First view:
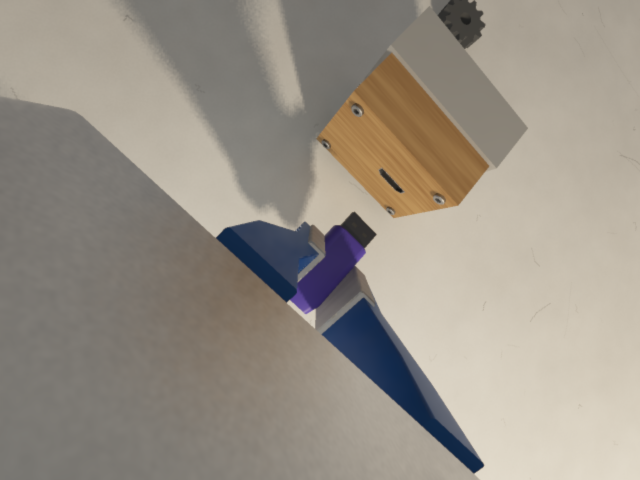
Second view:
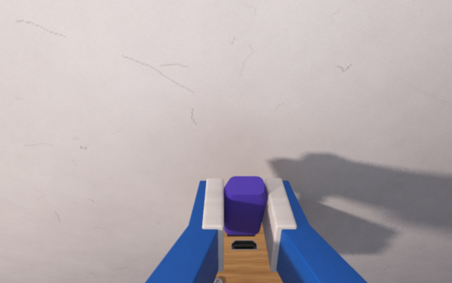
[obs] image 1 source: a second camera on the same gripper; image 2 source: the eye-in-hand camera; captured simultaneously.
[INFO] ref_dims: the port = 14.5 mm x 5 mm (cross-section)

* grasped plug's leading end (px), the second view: x=240, y=232
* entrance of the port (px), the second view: x=244, y=244
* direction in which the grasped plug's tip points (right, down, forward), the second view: [0.00, 0.67, 0.75]
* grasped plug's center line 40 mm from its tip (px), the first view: x=300, y=293
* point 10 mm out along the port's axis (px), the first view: x=376, y=197
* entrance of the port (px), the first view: x=390, y=181
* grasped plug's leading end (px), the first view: x=363, y=223
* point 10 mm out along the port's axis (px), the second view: x=244, y=238
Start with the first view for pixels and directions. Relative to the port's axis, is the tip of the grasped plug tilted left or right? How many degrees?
right, 1°
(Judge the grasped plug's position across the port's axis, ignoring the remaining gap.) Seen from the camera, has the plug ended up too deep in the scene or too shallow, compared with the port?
Too shallow
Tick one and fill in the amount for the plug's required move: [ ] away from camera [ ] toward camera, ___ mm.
Away from camera, 1 mm
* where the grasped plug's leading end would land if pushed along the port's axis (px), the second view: x=239, y=248
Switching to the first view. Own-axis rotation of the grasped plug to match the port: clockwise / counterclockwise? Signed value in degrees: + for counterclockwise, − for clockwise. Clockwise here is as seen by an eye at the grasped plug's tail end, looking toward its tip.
0
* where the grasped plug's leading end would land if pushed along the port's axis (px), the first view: x=396, y=184
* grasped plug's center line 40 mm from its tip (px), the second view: x=245, y=191
